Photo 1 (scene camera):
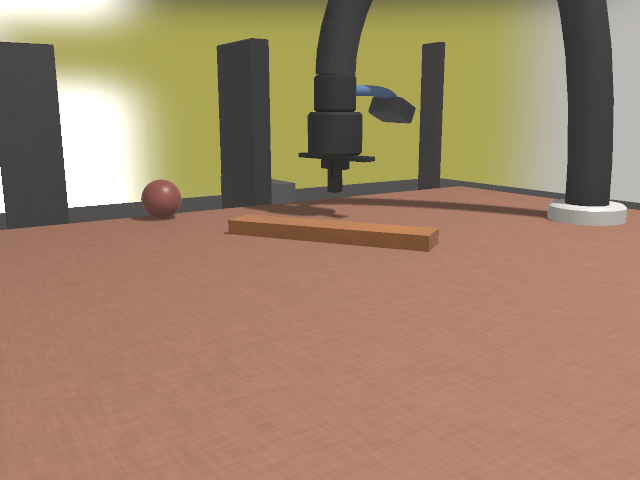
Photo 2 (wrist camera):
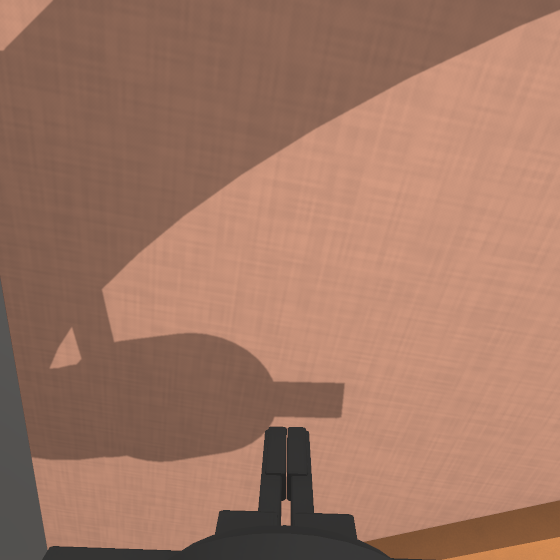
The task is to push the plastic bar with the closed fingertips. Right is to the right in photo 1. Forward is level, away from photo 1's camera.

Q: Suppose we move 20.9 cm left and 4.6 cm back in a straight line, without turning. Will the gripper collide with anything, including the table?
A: Yes.
